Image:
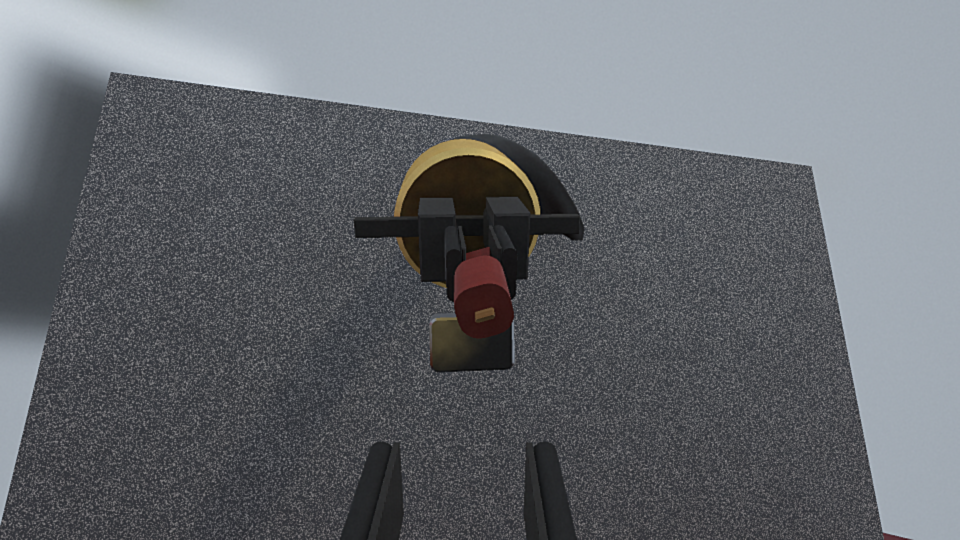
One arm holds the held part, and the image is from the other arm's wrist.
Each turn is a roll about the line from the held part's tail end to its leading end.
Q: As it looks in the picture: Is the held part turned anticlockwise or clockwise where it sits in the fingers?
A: anticlockwise

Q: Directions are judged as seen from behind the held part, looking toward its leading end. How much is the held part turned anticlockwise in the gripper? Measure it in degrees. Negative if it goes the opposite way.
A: -16

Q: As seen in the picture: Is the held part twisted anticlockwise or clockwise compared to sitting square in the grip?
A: anticlockwise

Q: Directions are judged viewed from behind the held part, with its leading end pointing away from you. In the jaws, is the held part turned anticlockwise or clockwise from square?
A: clockwise
